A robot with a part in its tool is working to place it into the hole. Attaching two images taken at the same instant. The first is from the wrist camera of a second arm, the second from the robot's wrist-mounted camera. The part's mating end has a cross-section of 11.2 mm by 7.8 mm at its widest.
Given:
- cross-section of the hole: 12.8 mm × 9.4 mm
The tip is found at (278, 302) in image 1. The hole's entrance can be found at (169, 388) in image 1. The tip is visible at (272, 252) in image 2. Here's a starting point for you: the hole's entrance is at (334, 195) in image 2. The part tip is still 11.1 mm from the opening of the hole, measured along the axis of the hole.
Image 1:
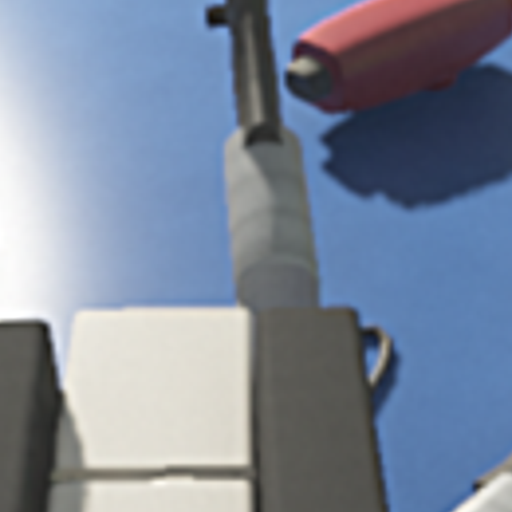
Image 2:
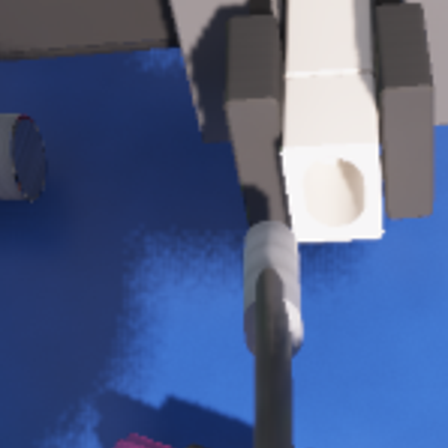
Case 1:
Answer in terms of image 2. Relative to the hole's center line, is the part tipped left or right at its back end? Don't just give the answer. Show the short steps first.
Tip at (272, 252)
30 mm back along its center line: (273, 390)
If it were straight, that would be at (265, 412)
The difference has a component of 8.5 px right
At about 7.68 px/mm, that's 8.5 / 7.68 = 1.1 mm
Its back end leans asin(1.1 / 30) = 2° that way, so its tip points left
Answer: right

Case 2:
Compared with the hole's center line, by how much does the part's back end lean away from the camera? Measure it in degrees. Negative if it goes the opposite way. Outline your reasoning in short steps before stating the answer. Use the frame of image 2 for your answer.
Tip at (272, 252)
30 mm back along its center line: (273, 390)
If it were straight, that would be at (265, 412)
The difference has a component of 21.1 px towards the camera
At about 4.85 px/mm, that's 21.1 / 4.85 = 4.4 mm
Its back end leans asin(4.4 / 30) = 8° that way, so its tip points away from the camera
Answer: -8

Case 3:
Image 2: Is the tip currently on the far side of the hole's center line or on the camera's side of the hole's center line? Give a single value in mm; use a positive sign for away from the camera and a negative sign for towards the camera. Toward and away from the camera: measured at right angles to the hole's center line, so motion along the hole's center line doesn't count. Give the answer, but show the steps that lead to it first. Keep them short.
Image 2: tip at (272, 252), hole at (334, 195)
Image 1: tip at (278, 302), hole at (169, 388)
Let g be the gap along the axis, d the offset away from image 2's camera, and s the offset to the right in image 2
s ≈ -9.2 mm
In image 2 it looks 8.1 mm out along the axis: 0.63 g + 0.77 d + 0.04 s = 8.1
In image 1 it looks 8.2 mm out along the axis: 0.71 g - 0.68 d - 0.16 s = 8.2
Solving: g = 11.2 mm, d = 1.8 mm
Answer: 1.8

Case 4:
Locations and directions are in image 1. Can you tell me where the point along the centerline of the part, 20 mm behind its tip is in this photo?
(263, 151)

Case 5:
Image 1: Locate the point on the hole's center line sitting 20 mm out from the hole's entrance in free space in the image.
(178, 238)

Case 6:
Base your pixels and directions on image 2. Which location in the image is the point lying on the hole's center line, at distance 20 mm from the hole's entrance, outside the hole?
(335, 290)

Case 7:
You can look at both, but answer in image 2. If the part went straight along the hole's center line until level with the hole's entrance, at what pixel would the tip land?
(274, 201)

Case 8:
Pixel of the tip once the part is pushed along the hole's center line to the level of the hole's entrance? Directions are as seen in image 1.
(282, 390)
